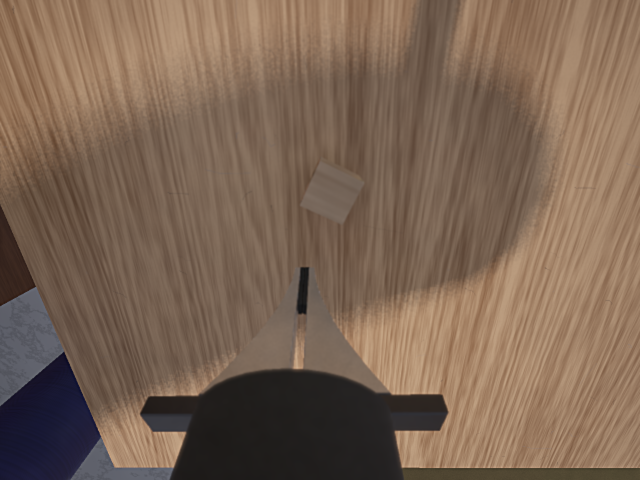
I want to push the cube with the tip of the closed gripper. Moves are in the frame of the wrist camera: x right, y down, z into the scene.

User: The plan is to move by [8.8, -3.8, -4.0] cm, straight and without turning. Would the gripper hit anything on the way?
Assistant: No.

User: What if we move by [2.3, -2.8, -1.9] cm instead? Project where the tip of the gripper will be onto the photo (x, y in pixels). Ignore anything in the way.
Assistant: [355, 211]

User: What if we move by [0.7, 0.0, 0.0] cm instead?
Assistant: [319, 271]
